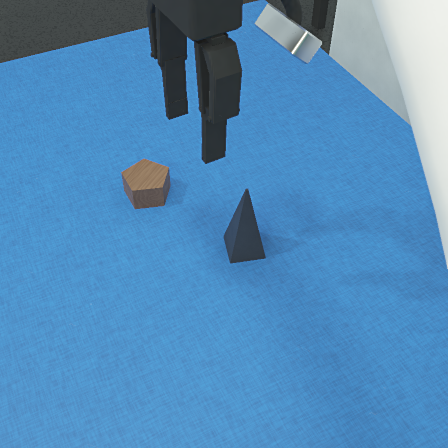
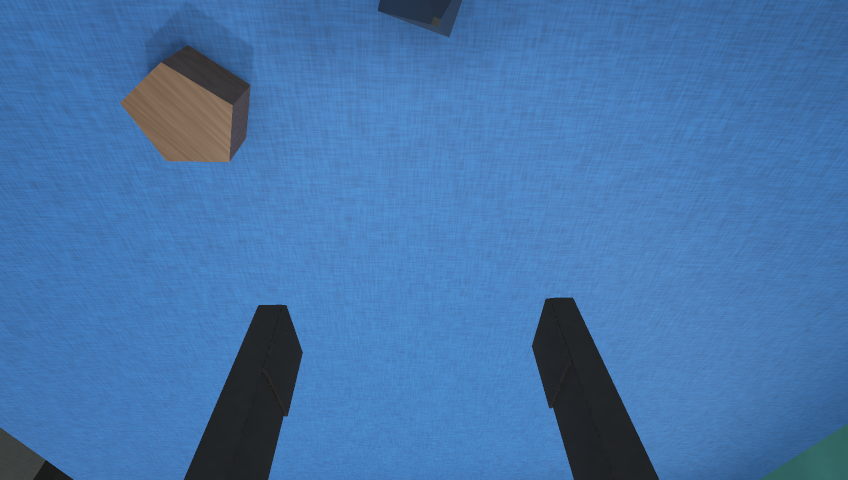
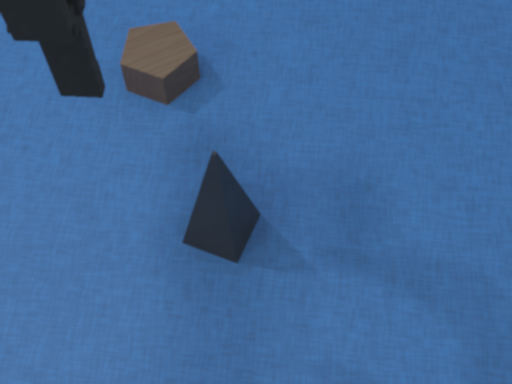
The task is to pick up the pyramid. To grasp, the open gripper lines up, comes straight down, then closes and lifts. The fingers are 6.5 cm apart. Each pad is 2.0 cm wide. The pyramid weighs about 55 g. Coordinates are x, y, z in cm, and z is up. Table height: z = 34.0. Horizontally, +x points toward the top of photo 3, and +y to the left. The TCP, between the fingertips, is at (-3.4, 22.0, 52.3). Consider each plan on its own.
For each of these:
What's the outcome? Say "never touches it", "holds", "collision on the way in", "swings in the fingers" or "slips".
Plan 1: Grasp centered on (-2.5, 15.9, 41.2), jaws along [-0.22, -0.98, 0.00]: never touches it
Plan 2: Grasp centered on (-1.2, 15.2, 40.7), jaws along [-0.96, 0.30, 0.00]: collision on the way in
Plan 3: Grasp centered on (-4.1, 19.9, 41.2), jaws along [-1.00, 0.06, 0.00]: never touches it
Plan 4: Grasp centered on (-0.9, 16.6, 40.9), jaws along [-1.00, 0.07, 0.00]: collision on the way in
